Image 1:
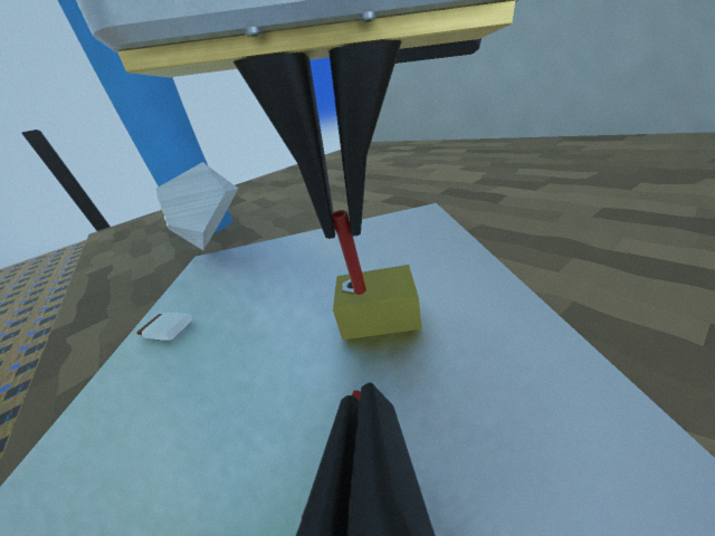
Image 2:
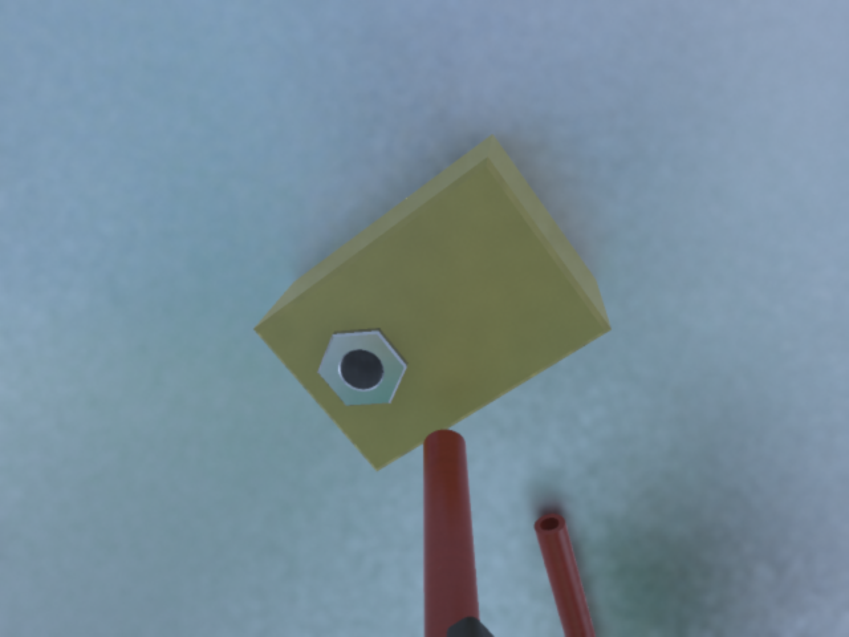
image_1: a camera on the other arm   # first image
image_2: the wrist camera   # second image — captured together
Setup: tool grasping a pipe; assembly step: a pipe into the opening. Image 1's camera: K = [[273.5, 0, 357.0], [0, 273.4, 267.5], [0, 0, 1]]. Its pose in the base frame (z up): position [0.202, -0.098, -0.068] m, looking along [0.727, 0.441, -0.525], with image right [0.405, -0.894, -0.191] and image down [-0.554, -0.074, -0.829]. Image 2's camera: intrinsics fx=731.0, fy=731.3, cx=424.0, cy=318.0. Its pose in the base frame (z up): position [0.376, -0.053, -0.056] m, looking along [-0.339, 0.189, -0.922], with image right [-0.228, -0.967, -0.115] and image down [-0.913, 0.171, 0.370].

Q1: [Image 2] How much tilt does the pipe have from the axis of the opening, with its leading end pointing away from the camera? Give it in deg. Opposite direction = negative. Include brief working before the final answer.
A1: Leading end at [444, 446]
30 mm back along its center line: [450, 590]
If it were straight, that would be at [424, 564]
The difference has a component of 20.2 px further from the camera
At about 5.86 px/mm, that's 20.2 / 5.86 = 3.4 mm
Its back end leans asin(3.4 / 30) = 7° that way, so its leading end points nearer to the camera
So: -7

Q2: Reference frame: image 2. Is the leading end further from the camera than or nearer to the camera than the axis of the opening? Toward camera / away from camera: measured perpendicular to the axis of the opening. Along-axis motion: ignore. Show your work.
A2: Image 2: leading end at [444, 446], opening at [361, 370]
Image 1: leading end at [360, 289], opening at [352, 284]
Let g be the gap along the axis, d the offset away from image 2's camera, and s the offset to the right in image 2
s ≈ 17.8 mm
In image 2 it looks 6.1 mm out along the axis: 0.48 g + 0.87 d - 0.12 s = 6.1
In image 1 it looks -4.1 mm out along the axis: 0.82 g - 0.27 d - 0.5 s = -4.1
Solving: g = 7.6 mm, d = 5.3 mm
So: further

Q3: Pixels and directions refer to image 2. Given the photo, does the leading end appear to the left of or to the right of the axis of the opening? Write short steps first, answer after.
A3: Leading end at [444, 446], opening at [361, 370]
Gap along the axis ≈ 7.7 mm
Pushed straight in, it lands at [448, 423]
Its miss has a component of 98.5 px to the right
Scale that way ≈ 5.54 px/mm
Offset = 98.5 / 5.54 = 17.8 mm
So: right

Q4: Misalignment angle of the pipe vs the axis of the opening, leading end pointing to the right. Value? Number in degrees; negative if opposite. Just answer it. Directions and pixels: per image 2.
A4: -9
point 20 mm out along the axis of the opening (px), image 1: [346, 259]
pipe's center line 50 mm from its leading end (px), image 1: [340, 219]
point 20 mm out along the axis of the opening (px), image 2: [335, 427]
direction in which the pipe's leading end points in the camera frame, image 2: [0.00, -0.51, 0.86]
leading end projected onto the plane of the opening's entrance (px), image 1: [362, 299]

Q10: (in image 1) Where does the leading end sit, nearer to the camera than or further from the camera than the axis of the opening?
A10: nearer

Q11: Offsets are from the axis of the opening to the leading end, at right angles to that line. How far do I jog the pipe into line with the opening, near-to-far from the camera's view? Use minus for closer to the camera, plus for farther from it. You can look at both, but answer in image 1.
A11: +18.1 mm
